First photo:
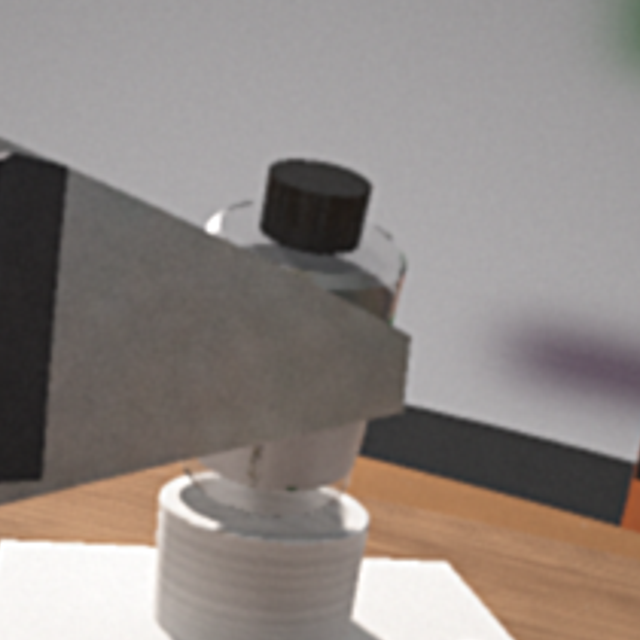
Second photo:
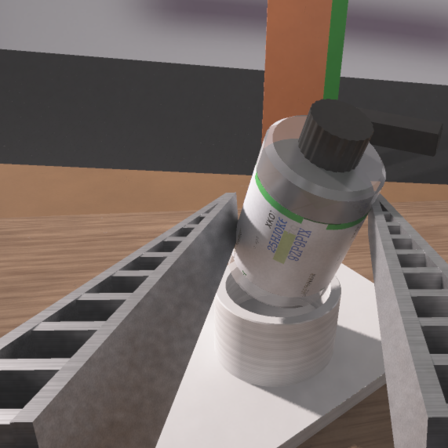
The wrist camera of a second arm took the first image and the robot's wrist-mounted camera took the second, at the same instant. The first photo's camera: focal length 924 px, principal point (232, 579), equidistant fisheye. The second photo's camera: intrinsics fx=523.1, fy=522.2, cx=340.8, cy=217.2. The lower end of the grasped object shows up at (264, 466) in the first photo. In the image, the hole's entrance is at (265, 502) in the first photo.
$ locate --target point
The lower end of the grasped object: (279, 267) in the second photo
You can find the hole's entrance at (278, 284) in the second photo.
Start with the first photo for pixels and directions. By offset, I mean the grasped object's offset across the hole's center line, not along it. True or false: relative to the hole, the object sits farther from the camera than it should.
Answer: False
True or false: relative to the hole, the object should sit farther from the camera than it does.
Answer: True
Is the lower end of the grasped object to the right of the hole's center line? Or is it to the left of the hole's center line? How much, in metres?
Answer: left, 0.0014 m
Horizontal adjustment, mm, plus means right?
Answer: 1.4 mm
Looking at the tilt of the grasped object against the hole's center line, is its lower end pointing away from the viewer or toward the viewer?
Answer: away
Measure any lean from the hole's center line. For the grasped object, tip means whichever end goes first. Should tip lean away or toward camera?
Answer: toward
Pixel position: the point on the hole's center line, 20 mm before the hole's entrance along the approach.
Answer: (276, 418)
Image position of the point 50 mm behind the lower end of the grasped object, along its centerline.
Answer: (303, 266)
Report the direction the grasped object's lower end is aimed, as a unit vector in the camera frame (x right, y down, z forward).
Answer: [-0.13, 0.71, 0.70]
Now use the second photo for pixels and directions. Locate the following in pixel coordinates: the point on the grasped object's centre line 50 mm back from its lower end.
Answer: (321, 168)
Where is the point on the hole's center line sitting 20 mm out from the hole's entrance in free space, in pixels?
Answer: (281, 239)
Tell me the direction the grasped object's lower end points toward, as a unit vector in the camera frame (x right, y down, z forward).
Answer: [-0.34, 0.68, 0.65]
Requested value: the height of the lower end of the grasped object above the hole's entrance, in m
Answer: 0.0092 m
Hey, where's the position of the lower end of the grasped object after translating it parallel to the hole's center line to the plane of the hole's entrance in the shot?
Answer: (277, 287)
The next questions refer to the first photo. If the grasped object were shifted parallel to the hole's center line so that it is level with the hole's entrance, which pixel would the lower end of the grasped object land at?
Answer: (259, 504)
